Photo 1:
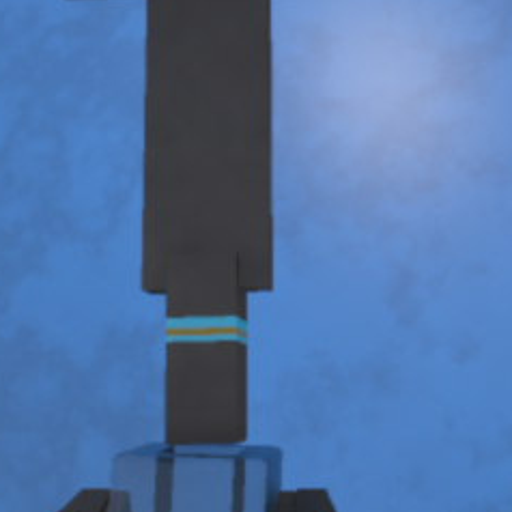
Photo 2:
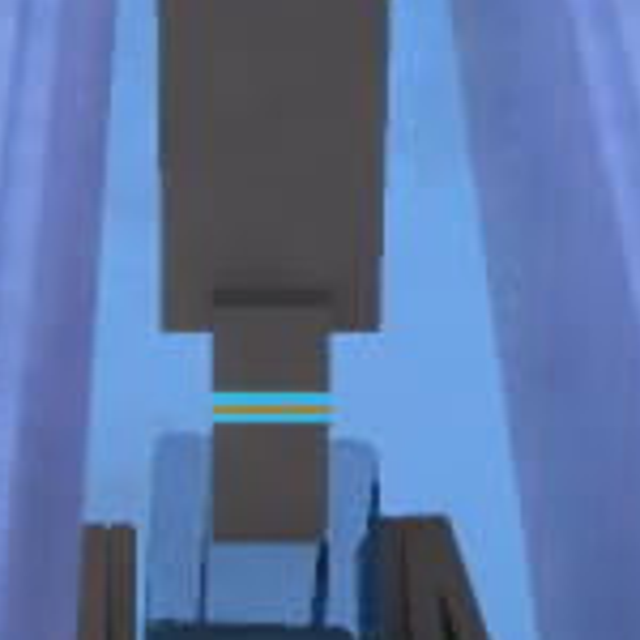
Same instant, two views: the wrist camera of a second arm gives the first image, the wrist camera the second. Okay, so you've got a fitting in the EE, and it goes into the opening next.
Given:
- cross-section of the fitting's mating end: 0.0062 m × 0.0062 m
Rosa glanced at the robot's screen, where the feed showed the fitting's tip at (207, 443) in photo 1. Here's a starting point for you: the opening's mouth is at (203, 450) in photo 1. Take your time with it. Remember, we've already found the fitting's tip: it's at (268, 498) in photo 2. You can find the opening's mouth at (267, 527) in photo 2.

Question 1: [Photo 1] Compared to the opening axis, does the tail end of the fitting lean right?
no
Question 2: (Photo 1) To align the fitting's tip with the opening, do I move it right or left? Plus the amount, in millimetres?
0 mm
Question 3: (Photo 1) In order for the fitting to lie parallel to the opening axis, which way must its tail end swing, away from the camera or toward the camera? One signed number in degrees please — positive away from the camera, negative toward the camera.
-4
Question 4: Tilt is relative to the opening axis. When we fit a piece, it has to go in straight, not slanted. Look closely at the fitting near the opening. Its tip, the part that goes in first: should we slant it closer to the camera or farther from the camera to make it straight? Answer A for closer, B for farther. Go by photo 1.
B
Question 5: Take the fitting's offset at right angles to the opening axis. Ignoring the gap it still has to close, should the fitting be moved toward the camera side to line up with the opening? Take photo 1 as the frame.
Yes
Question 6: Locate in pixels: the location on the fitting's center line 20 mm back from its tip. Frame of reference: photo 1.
(208, 222)
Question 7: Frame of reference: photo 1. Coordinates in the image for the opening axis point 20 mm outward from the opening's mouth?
(213, 223)
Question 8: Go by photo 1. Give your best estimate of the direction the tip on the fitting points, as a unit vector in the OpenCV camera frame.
[0.02, 0.98, -0.18]
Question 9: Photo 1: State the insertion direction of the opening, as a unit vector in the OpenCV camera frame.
[-0.03, 0.99, -0.12]
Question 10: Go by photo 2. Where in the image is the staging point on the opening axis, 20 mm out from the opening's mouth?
(290, 255)
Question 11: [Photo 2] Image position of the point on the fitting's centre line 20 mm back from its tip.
(271, 212)
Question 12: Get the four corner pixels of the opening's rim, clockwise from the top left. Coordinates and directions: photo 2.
(207, 474), (324, 479), (329, 582), (207, 577)
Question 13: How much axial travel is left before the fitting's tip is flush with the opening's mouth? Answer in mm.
0 mm
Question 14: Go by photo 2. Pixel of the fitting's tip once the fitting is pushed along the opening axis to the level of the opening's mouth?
(267, 504)
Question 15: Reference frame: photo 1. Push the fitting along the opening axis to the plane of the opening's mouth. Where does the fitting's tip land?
(207, 448)
